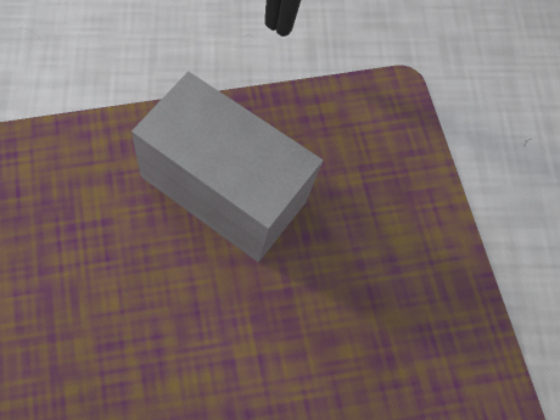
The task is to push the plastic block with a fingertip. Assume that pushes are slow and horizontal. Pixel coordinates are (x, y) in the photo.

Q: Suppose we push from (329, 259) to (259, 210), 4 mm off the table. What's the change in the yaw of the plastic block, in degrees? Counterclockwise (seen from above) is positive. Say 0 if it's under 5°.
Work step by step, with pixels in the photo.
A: In the photo, it goes mostly left.
The center of mass is at (224, 169). Projected to the push's height, it's at (222, 184).
The push's line passes through the center of mass.
Pushing left, through the center of mass, slides it with almost no turn.
Answer: 0
